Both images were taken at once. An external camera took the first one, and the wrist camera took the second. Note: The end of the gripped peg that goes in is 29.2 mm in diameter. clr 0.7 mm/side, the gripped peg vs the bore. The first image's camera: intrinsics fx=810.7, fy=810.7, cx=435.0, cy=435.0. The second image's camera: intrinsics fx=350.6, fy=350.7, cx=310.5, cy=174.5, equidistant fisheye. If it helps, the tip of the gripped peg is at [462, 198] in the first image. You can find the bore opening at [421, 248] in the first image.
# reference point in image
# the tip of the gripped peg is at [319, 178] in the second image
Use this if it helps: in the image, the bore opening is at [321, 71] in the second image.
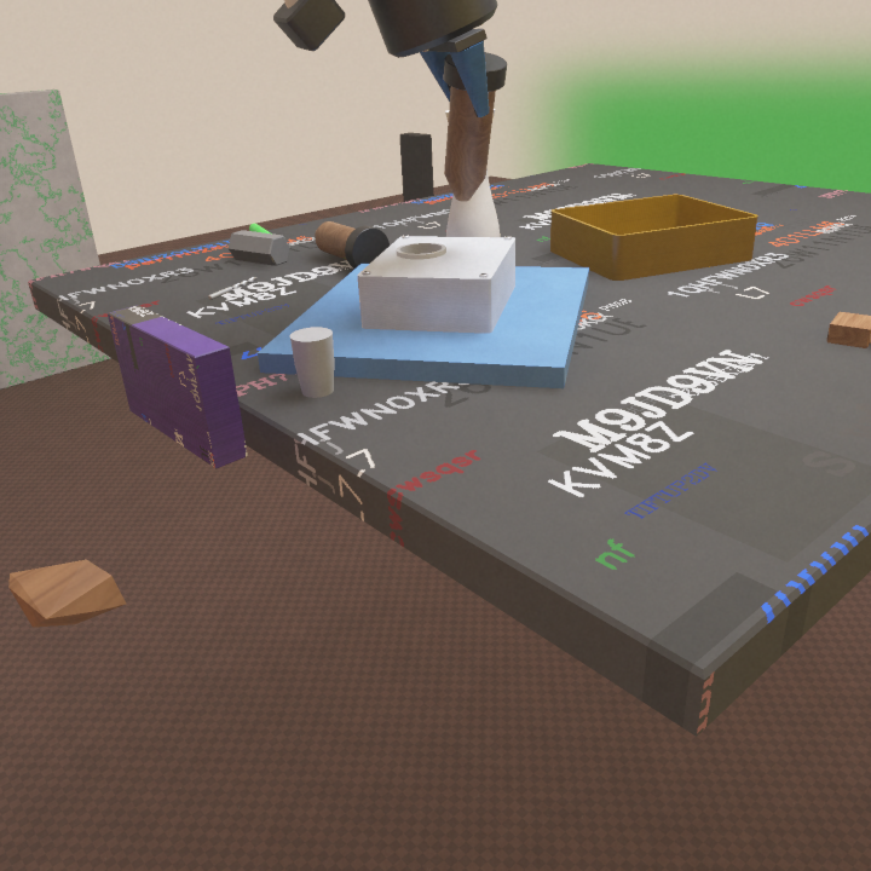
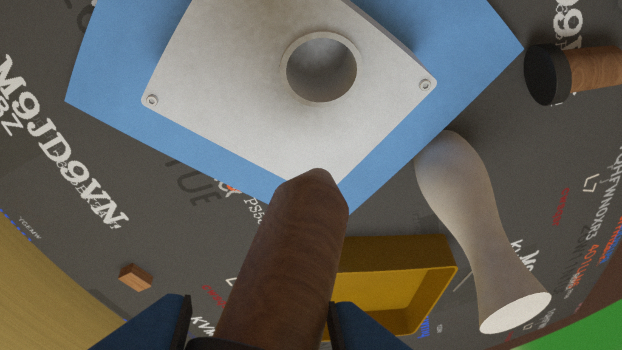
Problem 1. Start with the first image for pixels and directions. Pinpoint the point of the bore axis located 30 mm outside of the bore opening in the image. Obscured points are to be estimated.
[418, 205]
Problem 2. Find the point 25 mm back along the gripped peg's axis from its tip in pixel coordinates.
[466, 164]
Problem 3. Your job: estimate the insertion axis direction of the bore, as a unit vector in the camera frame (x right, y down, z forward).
[0.04, 0.89, 0.45]
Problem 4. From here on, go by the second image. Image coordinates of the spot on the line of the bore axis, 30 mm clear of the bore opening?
[329, 104]
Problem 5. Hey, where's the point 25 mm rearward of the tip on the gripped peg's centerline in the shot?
[305, 223]
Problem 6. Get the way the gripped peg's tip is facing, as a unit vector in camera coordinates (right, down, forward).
[0.22, -0.63, 0.75]
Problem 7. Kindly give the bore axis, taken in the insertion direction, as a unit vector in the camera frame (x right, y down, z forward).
[-0.06, -0.65, 0.76]
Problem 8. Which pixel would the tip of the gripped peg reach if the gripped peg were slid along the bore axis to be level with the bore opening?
[314, 134]
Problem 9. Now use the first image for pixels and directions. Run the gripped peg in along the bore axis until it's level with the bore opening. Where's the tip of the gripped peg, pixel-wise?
[463, 243]
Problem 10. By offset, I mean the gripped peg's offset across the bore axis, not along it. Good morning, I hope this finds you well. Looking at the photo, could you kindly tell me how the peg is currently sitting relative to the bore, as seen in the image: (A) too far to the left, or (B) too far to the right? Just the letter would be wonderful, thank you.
B
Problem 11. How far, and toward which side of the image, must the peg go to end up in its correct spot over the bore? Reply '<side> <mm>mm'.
left 31mm
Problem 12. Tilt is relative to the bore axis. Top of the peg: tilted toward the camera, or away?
Toward
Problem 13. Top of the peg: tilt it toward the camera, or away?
Away
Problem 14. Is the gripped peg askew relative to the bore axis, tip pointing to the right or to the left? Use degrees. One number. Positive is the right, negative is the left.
-6
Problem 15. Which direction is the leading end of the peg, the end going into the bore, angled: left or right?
left
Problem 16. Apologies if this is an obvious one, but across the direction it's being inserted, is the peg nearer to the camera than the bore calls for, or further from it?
further
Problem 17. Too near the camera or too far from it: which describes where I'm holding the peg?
Too far from it.
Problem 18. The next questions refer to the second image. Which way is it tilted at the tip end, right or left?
right
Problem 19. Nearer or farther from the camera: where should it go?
nearer
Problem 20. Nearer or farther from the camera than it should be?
farther
